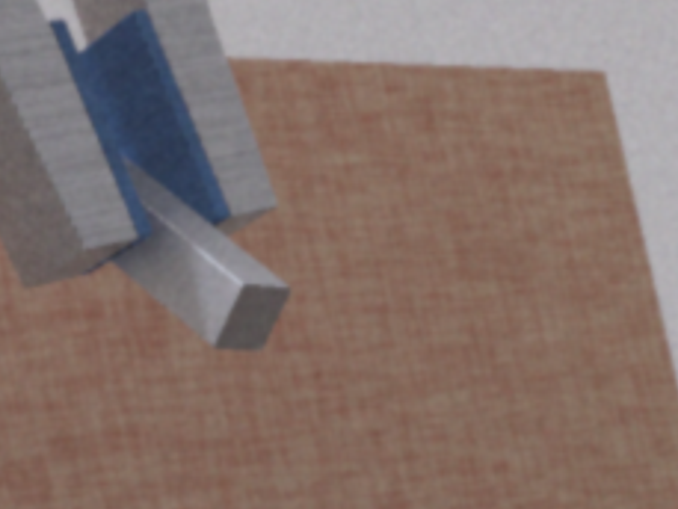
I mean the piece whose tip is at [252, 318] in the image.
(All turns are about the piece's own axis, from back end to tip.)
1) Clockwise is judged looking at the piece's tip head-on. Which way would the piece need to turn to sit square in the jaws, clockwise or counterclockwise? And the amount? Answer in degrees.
Counterclockwise, 15°
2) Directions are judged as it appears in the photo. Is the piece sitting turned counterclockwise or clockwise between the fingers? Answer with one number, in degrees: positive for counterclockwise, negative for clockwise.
-15
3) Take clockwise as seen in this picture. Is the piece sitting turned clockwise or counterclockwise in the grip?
Clockwise
